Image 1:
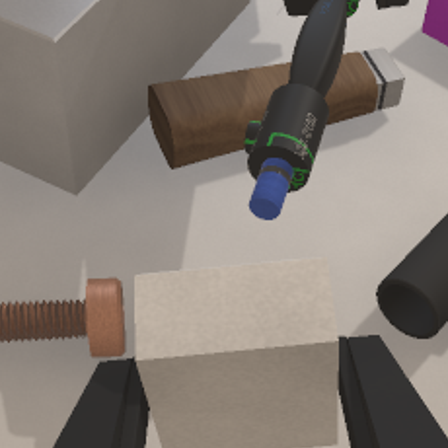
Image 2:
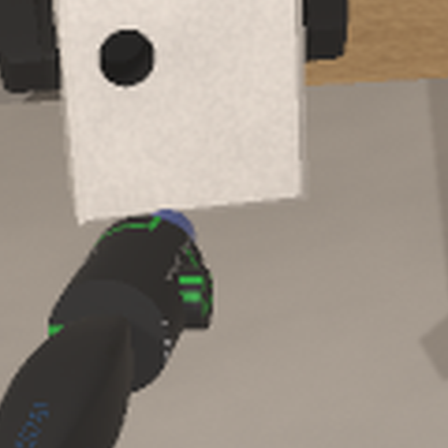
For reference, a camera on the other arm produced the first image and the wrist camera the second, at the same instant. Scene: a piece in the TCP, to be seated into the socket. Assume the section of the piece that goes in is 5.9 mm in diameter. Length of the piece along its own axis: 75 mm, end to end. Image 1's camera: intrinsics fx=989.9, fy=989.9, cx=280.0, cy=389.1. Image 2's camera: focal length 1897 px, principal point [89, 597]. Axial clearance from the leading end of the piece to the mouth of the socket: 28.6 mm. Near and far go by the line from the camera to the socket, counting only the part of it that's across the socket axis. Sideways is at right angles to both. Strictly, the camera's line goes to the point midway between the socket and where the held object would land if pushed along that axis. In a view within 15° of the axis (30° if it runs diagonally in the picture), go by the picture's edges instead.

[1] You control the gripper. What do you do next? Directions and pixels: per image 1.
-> Tilt the piece's rear end 19 degrees left, pivoting on its leading end. Move the piece 0.9 mm right and 11.2 mm towards the camera. Then slide it straight in.
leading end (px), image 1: [264, 209]
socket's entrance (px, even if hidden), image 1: [279, 297]
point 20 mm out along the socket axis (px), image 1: [268, 201]
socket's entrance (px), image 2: [126, 58]
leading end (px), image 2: [168, 234]
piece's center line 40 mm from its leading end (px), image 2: [71, 400]
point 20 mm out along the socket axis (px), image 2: [145, 107]
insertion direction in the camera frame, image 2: [-0.08, -0.51, 0.86]
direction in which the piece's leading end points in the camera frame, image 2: [0.25, -0.52, 0.82]
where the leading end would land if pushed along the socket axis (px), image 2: [140, 152]
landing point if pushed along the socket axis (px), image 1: [277, 339]
